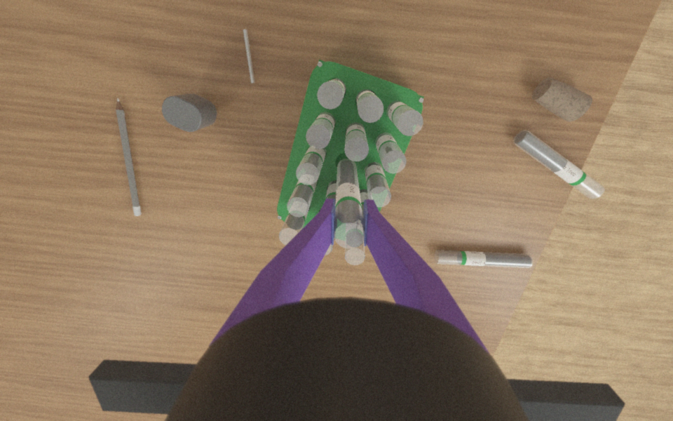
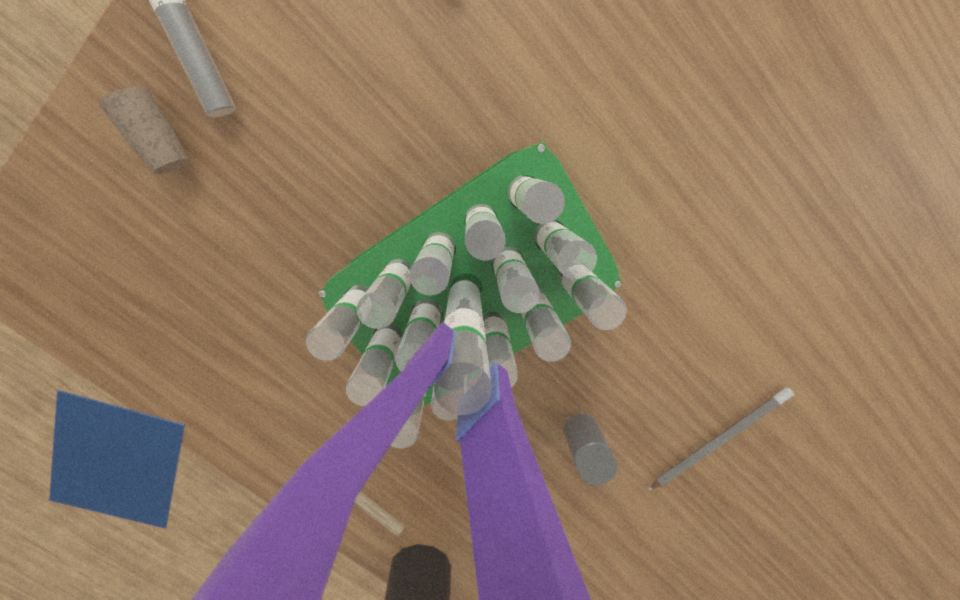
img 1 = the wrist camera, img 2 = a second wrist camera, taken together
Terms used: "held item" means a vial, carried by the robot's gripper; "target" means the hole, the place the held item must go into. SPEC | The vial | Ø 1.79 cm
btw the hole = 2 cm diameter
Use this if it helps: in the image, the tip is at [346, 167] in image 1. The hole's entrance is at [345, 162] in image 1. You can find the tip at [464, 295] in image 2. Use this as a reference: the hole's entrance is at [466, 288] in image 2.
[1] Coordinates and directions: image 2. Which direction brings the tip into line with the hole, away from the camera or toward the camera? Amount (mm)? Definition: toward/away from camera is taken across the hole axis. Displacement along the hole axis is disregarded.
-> away, 0.9 mm
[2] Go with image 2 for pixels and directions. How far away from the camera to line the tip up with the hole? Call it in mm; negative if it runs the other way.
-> 0.9
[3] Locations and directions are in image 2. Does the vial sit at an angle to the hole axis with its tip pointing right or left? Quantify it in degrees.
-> left, 0.3°
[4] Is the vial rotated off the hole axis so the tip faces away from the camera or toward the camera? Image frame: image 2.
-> away
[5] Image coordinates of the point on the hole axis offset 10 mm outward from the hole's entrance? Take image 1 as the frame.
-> [345, 165]
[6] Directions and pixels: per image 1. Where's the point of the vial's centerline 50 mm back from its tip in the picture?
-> [347, 188]
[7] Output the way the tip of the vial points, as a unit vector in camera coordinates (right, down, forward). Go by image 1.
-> [0.02, -0.46, 0.89]
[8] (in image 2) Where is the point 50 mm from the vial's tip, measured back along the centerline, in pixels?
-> [464, 321]
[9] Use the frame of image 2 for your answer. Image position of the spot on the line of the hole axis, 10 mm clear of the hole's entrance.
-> [466, 293]
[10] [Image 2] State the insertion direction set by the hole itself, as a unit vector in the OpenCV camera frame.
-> [-0.02, -0.31, 0.95]
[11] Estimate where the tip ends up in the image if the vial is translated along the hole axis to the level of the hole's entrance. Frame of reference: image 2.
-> [464, 287]
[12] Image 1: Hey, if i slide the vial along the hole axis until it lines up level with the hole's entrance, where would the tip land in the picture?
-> [347, 162]
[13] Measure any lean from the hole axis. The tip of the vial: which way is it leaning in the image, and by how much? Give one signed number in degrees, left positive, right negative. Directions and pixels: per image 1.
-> 1.8°
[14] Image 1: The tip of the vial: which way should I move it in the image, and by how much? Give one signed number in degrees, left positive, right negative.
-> -1.8°
